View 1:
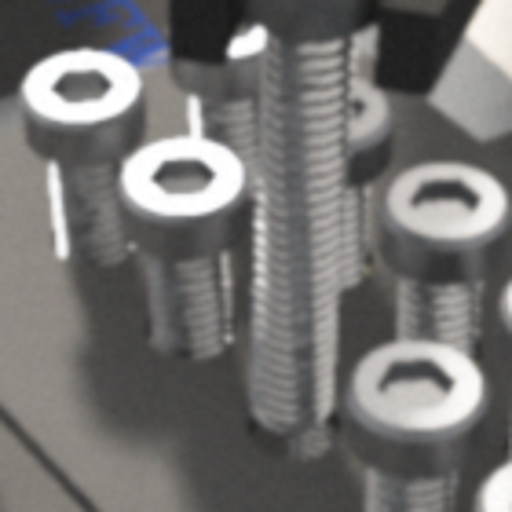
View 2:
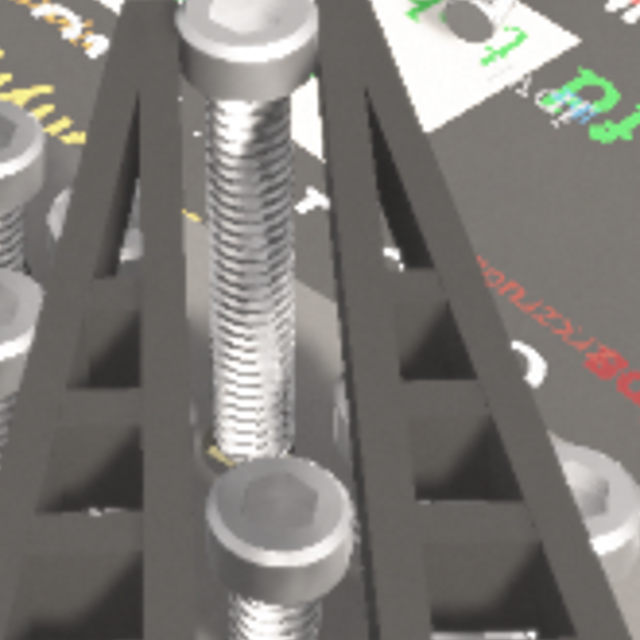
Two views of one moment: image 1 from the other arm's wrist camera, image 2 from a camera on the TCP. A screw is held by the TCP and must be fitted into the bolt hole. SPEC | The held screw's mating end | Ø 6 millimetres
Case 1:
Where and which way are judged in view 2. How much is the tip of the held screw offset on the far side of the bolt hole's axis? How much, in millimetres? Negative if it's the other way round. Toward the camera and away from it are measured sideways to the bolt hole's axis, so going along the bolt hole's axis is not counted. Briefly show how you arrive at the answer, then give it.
View 2: leading end at (254, 438), bolt hole at (248, 448)
View 1: leading end at (290, 407), bolt hole at (294, 426)
Let g be the gap along the axis, d the offset away from view 2's camera, and s the offset to the right in view 2
s ≈ 0.4 mm
In view 2 it looks 0.7 mm out along the axis: 0.7 g + 0.71 d = 0.7
In view 1 it looks 1.4 mm out along the axis: 0.71 g - 0.68 d + 0.18 s = 1.4
Solving: g = 1.4 mm, d = -0.4 mm
So: -0.4
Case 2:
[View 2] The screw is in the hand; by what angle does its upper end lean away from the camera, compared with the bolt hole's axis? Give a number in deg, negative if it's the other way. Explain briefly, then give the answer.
If it were straight, the screw would be seen about 45° from end-on
It's seen about 44° from end-on
Its upper end leans 45 - 44 = 1° nearer to the camera, so its leading end points further from the camera
So: -1
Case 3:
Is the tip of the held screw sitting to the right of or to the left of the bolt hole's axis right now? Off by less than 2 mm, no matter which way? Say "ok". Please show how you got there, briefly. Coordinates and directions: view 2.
Leading end at (254, 438), bolt hole at (248, 448)
Gap along the axis ≈ 1.4 mm
Pushed straight in, it lands at (253, 452)
Its miss has a component of 5.7 px to the right
Scale that way ≈ 13.86 px/mm
Offset = 5.7 / 13.86 = 0.4 mm
So: ok
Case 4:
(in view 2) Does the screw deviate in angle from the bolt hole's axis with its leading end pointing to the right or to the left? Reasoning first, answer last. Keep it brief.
Leading end at (254, 438)
30 mm back along its center line: (248, 111)
If it were straight, that would be at (264, 107)
The difference has a component of 15.8 px to the left
At about 15.01 px/mm, that's 15.8 / 15.01 = 1.1 mm
Its upper end leans asin(1.1 / 30) = 2° that way, so its leading end points to the right
So: Right
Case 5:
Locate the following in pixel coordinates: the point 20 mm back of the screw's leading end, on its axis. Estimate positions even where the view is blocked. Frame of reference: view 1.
(301, 188)
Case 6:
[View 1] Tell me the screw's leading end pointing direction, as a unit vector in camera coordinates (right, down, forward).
[-0.03, 0.66, 0.75]
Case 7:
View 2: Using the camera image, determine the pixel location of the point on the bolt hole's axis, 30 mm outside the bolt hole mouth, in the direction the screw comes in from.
(258, 120)
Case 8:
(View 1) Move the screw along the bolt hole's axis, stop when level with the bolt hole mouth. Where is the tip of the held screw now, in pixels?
(290, 421)
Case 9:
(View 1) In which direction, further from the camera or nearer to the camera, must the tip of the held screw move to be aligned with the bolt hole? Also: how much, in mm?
0.5 mm nearer
